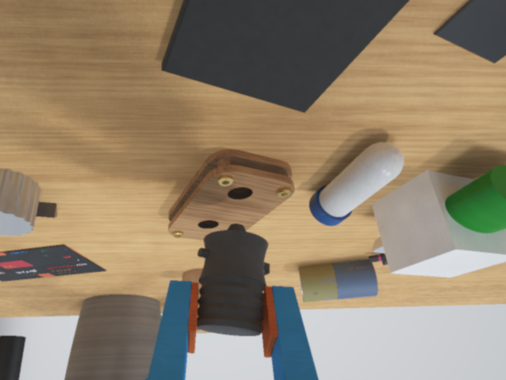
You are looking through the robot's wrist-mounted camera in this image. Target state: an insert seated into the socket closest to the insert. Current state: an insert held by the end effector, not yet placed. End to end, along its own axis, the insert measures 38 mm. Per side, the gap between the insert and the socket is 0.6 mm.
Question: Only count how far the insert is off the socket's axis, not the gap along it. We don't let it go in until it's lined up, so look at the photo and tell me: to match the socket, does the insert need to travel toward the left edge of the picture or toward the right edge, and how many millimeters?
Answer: Toward the right edge, 2.3 mm
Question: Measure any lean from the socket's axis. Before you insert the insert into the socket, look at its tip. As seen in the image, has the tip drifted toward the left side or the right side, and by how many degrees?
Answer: The right side, 9 degrees
